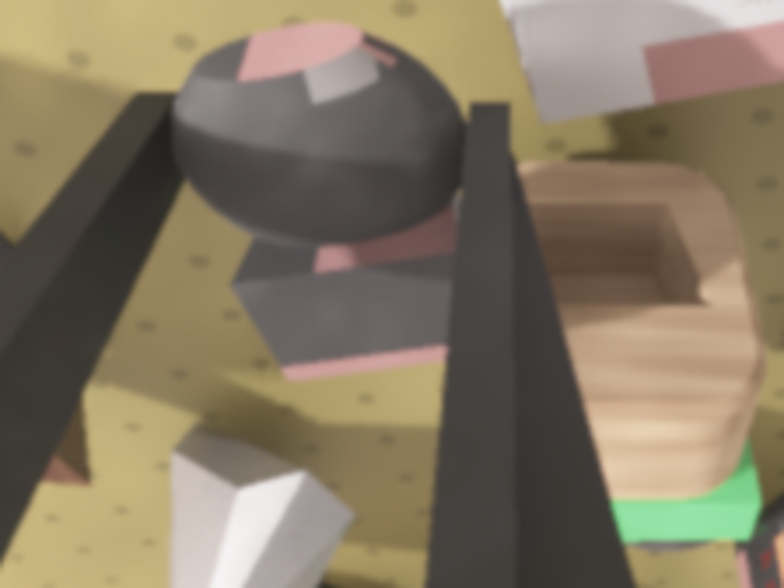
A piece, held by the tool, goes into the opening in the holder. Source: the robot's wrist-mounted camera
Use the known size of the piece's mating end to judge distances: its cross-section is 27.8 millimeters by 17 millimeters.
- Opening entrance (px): (602, 252)
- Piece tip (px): (403, 312)
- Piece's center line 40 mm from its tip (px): (295, 90)
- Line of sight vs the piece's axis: 41 degrees
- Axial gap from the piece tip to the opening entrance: 3.6 mm
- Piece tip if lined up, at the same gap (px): (604, 236)
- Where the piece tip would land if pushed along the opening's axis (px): (404, 328)
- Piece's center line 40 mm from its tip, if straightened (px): (392, 92)
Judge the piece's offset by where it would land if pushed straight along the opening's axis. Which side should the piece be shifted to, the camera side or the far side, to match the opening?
The far side, 13.7 mm.
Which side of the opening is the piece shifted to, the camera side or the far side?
The camera side, 13.7 mm.
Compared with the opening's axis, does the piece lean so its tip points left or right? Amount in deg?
Right, 15 degrees
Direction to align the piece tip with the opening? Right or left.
Right
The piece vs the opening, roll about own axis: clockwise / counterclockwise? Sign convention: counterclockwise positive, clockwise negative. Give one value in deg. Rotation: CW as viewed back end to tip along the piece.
-2
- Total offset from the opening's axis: 29.8 mm
